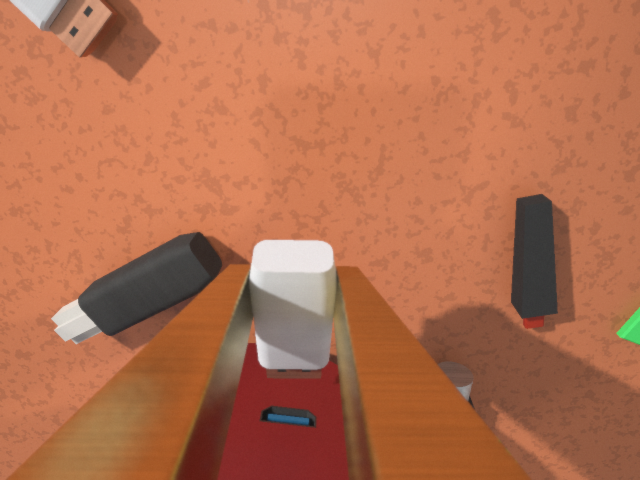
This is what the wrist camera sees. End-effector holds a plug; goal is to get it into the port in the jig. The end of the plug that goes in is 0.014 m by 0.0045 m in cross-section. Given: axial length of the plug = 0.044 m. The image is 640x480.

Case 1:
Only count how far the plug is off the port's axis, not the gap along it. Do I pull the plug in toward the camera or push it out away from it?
Pull it in toward the camera, 2.7 mm.

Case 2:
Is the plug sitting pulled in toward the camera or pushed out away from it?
Pushed out away from the camera, 2.7 mm.

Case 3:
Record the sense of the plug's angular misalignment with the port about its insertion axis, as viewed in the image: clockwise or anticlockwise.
anticlockwise

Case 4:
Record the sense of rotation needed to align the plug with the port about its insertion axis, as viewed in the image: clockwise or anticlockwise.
clockwise

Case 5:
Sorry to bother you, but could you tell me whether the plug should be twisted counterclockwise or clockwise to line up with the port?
Clockwise

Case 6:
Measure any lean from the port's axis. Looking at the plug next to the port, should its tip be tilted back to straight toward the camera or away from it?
Its tip should be tilted back toward the camera.

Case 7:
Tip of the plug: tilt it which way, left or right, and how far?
3.7° to the left

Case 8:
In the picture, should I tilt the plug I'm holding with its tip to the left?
Yes

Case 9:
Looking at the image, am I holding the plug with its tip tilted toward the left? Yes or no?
No
